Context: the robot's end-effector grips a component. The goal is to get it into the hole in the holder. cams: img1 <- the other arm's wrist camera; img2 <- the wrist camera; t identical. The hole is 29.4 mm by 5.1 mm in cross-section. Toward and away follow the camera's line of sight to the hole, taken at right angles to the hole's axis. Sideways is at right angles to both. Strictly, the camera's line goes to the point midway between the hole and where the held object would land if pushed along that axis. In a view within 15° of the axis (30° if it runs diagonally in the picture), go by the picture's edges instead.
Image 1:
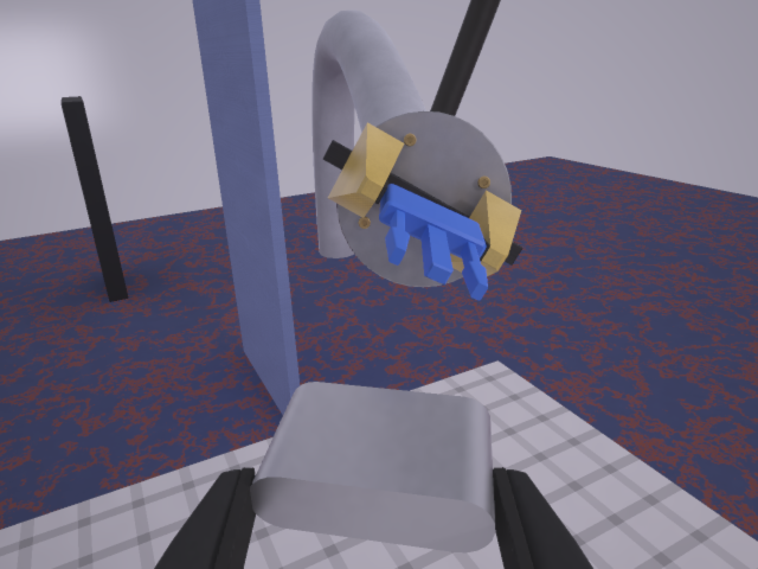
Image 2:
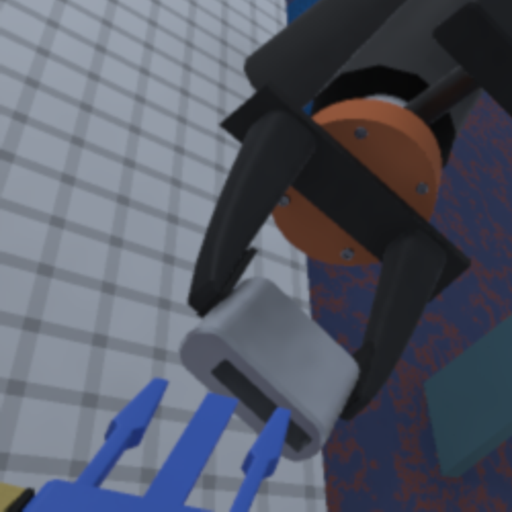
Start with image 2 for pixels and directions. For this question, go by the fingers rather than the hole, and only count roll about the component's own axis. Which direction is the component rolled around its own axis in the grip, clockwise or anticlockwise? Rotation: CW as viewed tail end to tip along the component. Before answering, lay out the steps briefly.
Across its tip, its midline runs from (149,387) to (287,420)
Square in the fingers, that would run from (148,390) to (289,417)
So it's rolled about 3° clockwise
Answer: Clockwise
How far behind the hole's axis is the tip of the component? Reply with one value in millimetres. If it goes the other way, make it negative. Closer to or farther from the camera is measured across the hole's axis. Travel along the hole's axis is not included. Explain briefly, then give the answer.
Image 2: tip at (220,404), hole at (262,406)
Image 1: tip at (438,274), hole at (374,407)
Let g be the gap along the axis, d the offset away from image 2's camera, and s the offset to the right in image 2
s ≈ -7.4 mm
In image 2 it looks 2.9 mm out along the axis: 0.61 g + 0.79 d + 0.02 s = 2.9
In image 1 it looks 35.4 mm out along the axis: 0.65 g - 0.76 d + 0.01 s = 35.4
Solving: g = 31.1 mm, d = -20.1 mm
Answer: -20.1
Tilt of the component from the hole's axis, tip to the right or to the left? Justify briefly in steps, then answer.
Tip at (220,404)
20 mm back along its center line: (172,485)
If it were straight, that would be at (160,478)
The difference has a component of 14.5 px to the right
At about 6.09 px/mm, that's 14.5 / 6.09 = 2.4 mm
Its tail end leans asin(2.4 / 20) = 7° that way, so its tip points to the left
Answer: Left
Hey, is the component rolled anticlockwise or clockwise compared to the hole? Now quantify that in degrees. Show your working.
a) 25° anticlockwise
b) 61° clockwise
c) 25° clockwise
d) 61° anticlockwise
Across its tip, its midline runs from (149,387) to (287,420)
Matched to the hole, that would run from (166,363) to (271,442)
So it's rolled about 25° anticlockwise
Answer: a
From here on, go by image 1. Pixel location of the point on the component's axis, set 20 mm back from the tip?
(434,242)
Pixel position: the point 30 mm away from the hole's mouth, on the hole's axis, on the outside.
(392,334)
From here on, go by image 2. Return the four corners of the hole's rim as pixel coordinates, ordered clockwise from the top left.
(209,372), (225,357), (313,439), (297,453)
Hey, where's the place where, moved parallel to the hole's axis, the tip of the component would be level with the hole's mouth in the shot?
(285,323)
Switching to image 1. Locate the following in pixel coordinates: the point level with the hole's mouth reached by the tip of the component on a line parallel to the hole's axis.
(430,342)
